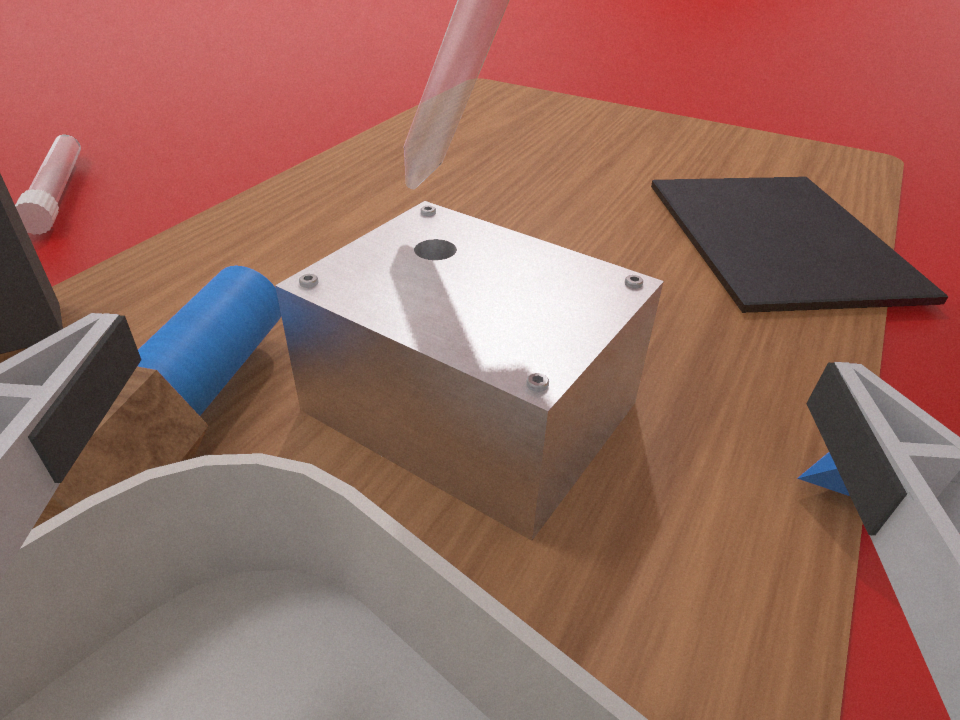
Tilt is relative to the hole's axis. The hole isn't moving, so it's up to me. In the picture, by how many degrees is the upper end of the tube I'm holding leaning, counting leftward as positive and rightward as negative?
-22°
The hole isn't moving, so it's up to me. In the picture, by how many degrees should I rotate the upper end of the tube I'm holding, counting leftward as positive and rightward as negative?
22°
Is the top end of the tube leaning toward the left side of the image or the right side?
Right side
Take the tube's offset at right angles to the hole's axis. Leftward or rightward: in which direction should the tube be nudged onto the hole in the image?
Rightward
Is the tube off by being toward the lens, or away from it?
Away from the lens, 13.2 mm.
